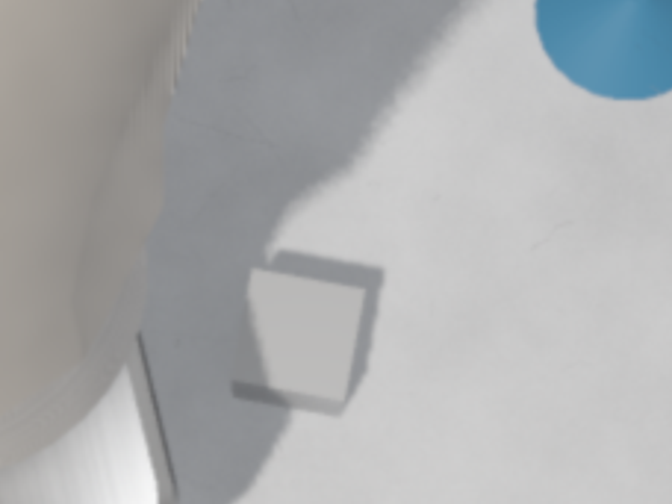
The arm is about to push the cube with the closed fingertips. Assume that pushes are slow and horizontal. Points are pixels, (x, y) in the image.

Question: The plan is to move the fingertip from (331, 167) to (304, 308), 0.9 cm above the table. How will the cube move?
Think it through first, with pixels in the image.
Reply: In the image, it goes mostly down.
The center of mass is at (297, 345).
The push's line passes through the center of mass.
Pushing down, through the center of mass, slides it with almost no turn.
Answer: It slides along with almost no turn.
